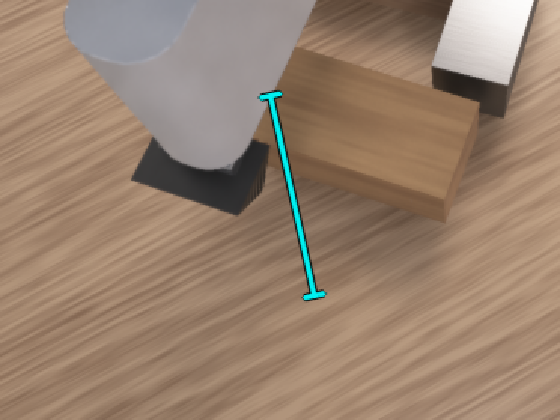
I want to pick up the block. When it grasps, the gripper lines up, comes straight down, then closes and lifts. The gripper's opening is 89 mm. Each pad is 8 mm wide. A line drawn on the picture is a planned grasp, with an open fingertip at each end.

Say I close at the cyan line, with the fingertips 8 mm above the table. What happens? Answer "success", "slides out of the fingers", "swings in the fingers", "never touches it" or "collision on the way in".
slides out of the fingers
